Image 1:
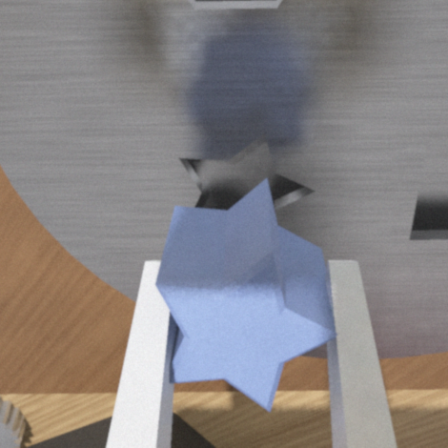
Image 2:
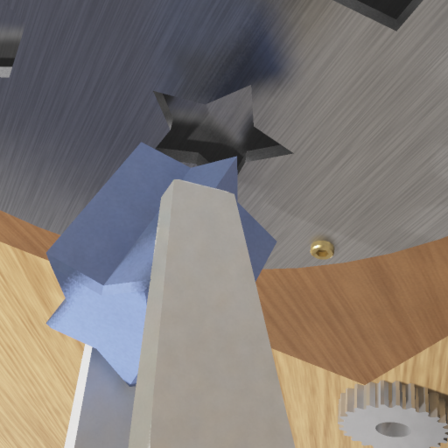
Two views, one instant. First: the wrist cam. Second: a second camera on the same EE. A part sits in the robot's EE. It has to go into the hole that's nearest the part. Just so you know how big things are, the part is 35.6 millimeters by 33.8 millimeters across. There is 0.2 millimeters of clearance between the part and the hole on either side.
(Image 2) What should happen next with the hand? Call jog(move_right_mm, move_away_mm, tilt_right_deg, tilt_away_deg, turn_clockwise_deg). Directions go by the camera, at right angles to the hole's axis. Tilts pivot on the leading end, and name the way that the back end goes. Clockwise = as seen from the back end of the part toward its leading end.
jog(0.1, 0.2, 16, 5, -1)
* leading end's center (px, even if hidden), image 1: (241, 246)
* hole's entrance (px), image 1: (242, 192)
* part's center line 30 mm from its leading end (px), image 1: (240, 315)
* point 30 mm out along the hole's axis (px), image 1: (240, 275)
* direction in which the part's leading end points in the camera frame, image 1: [0.00, -0.41, 0.91]
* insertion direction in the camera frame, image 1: [0.00, -0.66, 0.75]
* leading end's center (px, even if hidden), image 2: (199, 202)
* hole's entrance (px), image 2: (213, 138)
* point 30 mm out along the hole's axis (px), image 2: (192, 237)
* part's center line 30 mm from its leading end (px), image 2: (134, 298)
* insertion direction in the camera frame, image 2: [0.20, -0.74, 0.65]
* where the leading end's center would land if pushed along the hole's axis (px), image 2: (213, 137)
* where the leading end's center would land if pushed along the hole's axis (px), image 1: (242, 191)
